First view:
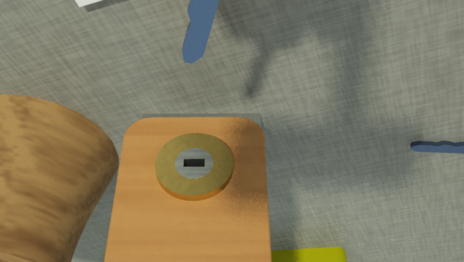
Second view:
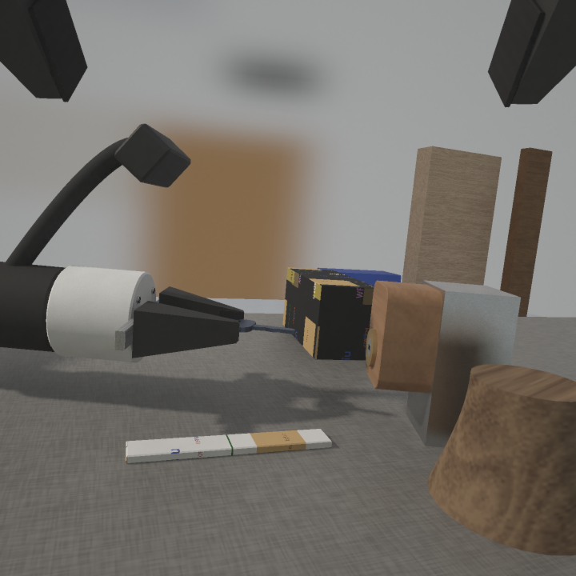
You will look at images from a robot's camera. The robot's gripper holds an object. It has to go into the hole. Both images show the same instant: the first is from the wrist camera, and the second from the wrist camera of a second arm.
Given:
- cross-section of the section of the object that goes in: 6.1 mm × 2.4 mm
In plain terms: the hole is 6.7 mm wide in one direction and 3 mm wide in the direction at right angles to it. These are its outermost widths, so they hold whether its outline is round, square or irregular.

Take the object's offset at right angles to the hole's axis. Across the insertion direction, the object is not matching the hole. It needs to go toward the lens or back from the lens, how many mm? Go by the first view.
Back from the lens, 6 mm.
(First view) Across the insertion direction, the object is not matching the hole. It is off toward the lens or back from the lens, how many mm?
Toward the lens, 6 mm.
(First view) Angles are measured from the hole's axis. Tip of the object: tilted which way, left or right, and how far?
15° to the left
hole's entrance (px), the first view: [194, 162]
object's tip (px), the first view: [188, 59]
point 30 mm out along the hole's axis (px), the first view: [188, 98]
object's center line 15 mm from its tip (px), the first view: [201, 9]
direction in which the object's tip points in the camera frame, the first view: [-0.25, 0.64, 0.73]
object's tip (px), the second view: [294, 331]
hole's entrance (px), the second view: [369, 347]
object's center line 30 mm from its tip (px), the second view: [251, 326]
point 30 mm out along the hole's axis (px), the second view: [323, 343]
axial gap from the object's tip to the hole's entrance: 0.050 m
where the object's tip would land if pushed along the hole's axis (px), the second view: [369, 338]
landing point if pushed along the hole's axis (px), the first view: [198, 178]
